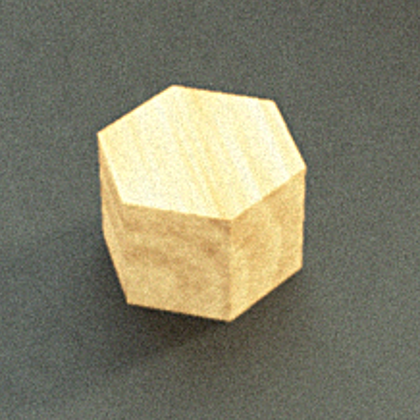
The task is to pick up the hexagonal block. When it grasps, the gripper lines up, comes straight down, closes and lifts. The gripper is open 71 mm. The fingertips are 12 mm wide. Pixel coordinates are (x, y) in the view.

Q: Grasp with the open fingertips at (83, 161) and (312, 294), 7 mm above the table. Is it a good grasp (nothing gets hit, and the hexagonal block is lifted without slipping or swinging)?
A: Yes
